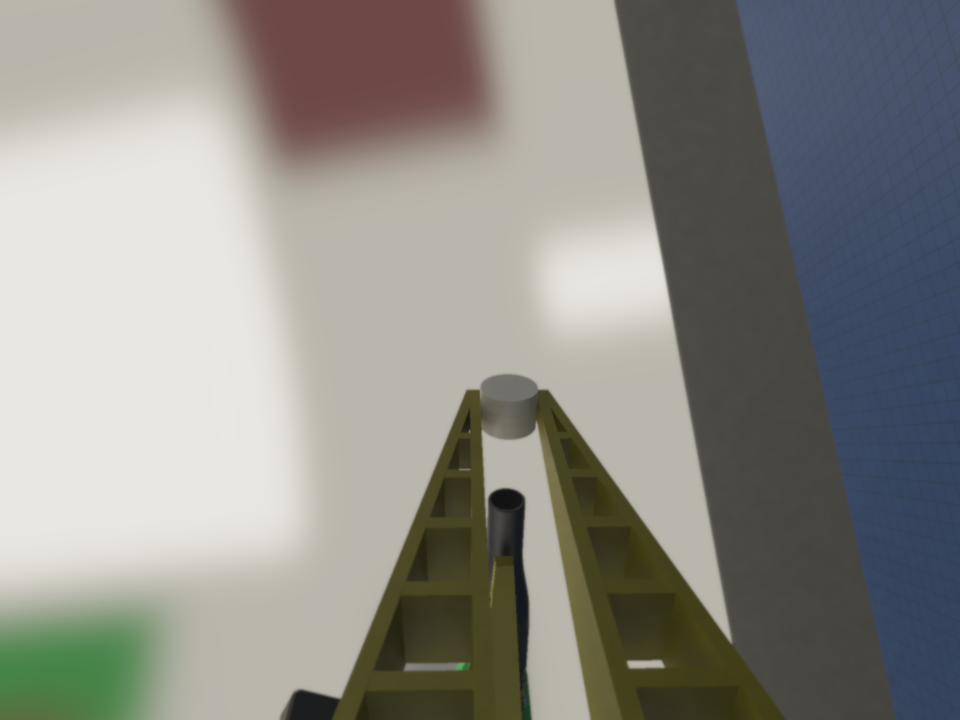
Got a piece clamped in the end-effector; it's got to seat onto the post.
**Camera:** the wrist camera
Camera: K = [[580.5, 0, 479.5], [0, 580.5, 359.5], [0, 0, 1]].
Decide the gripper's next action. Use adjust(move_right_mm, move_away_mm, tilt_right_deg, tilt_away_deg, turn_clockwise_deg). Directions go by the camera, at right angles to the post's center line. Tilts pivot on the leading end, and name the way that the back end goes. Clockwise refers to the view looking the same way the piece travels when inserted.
adjust(0.4, 0.2, 0, 0, 0)
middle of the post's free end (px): (506, 499)
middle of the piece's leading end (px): (507, 425)
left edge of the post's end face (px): (487, 498)
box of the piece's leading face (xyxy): [480, 410, 535, 440]
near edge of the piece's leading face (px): (507, 440)
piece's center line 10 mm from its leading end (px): (508, 395)
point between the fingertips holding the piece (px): (507, 397)
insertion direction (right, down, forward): [-0.01, 0.90, 0.43]
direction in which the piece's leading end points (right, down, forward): [-0.01, 0.90, 0.43]
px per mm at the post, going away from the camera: 2.1
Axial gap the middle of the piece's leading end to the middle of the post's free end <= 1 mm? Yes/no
no
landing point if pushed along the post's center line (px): (505, 499)
